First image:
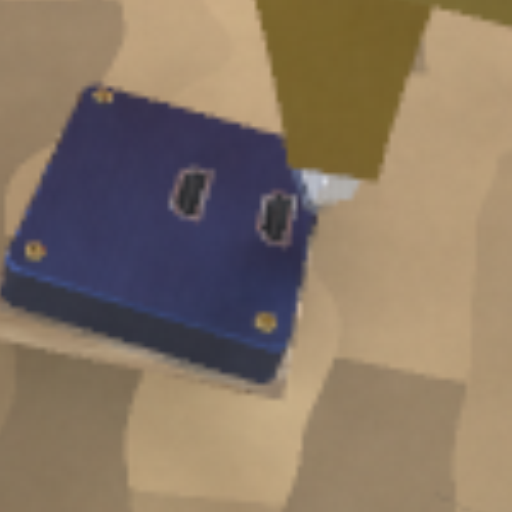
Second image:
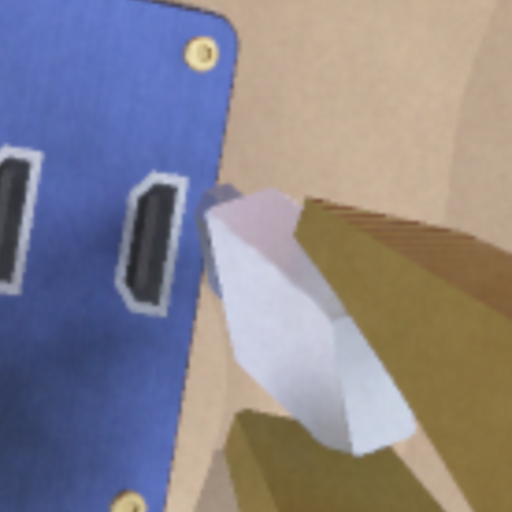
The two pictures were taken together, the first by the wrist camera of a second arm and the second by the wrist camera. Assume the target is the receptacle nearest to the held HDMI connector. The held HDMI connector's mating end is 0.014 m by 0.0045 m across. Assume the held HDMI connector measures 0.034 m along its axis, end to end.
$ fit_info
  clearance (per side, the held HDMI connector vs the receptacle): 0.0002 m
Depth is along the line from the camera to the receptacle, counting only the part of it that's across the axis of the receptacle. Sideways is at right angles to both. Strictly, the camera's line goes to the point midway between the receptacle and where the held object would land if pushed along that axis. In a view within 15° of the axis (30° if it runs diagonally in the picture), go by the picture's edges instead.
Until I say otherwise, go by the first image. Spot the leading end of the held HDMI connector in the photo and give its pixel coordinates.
(307, 186)
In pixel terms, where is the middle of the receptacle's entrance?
(276, 217)
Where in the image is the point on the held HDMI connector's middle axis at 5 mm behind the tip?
(313, 173)
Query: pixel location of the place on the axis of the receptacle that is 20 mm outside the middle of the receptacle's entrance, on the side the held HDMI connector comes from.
(302, 145)
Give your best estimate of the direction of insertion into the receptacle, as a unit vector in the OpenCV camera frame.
[-0.10, 0.72, 0.69]
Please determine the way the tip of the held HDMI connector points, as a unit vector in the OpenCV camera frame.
[0.00, 0.50, 0.86]
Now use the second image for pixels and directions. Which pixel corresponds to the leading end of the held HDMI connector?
(219, 243)
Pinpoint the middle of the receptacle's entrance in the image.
(149, 242)
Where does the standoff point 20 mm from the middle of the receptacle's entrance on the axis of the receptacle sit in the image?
(233, 258)
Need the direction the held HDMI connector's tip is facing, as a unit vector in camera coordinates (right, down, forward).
[-0.23, -0.30, 0.92]
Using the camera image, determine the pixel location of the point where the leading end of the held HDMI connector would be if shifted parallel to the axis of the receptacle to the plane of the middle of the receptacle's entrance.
(181, 237)
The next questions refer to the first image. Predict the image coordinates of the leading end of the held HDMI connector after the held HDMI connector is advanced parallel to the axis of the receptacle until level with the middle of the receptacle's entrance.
(295, 218)
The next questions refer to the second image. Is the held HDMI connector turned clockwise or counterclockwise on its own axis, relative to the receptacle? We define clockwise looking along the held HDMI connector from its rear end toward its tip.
Counterclockwise
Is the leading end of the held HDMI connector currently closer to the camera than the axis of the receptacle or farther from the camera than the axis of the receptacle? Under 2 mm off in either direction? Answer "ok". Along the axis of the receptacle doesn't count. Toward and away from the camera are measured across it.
Farther
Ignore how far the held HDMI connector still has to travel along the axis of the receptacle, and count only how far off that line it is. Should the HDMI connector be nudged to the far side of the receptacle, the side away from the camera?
No
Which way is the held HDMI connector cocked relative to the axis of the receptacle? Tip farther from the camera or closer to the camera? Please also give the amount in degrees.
0 degrees
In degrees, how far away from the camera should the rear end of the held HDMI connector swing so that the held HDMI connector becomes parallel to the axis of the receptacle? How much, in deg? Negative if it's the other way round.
0
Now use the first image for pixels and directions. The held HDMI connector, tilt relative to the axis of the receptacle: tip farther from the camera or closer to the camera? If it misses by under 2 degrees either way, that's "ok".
Farther
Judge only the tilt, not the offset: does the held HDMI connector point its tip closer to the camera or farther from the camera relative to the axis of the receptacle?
Farther
